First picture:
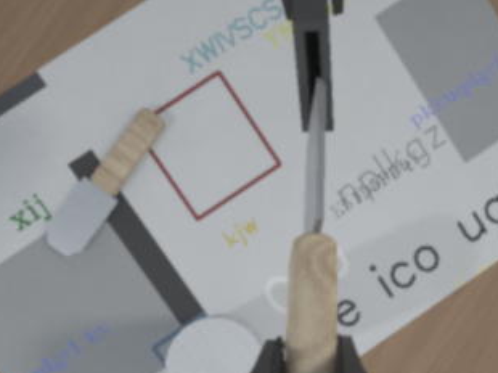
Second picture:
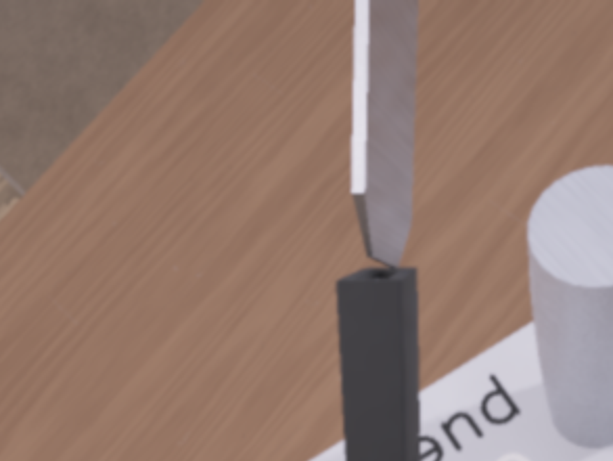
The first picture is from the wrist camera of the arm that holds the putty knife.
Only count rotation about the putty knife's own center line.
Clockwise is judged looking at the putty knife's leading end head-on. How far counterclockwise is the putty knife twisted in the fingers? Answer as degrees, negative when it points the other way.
11
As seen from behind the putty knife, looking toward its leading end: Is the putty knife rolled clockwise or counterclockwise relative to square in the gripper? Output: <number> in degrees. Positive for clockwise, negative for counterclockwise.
11
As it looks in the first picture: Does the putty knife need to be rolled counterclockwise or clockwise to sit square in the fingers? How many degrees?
Counterclockwise, 11°
